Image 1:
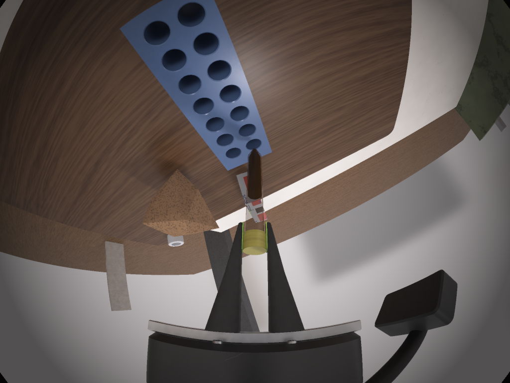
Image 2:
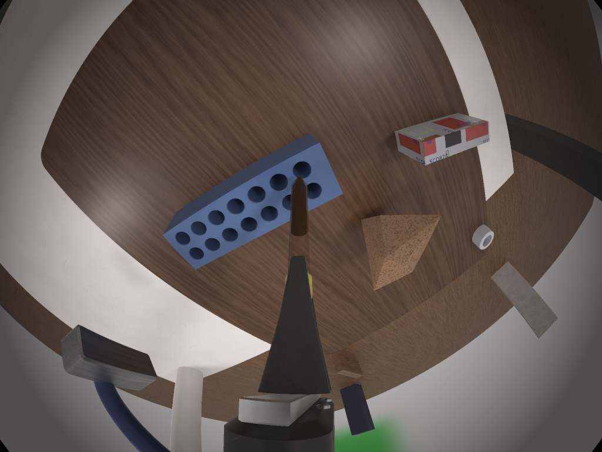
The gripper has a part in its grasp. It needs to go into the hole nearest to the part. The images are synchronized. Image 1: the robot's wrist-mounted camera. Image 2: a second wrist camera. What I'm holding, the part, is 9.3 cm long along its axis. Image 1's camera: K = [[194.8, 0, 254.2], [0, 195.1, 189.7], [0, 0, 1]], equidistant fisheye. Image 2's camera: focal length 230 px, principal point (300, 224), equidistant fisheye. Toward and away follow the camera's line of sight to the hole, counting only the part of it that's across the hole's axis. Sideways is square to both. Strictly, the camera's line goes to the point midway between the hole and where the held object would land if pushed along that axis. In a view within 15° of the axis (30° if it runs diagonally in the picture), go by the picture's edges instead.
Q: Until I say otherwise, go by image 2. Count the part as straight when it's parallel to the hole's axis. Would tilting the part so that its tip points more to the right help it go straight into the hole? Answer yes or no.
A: no

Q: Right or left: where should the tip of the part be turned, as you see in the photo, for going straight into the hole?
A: left

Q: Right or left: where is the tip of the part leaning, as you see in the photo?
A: right

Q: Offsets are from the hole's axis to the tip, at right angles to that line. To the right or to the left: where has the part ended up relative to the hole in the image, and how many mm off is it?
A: To the left, 4.1 mm

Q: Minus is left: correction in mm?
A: 4.1 mm

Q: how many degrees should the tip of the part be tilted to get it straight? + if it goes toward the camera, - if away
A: -14°

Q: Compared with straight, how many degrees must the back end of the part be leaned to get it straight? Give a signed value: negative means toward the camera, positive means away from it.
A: -14°
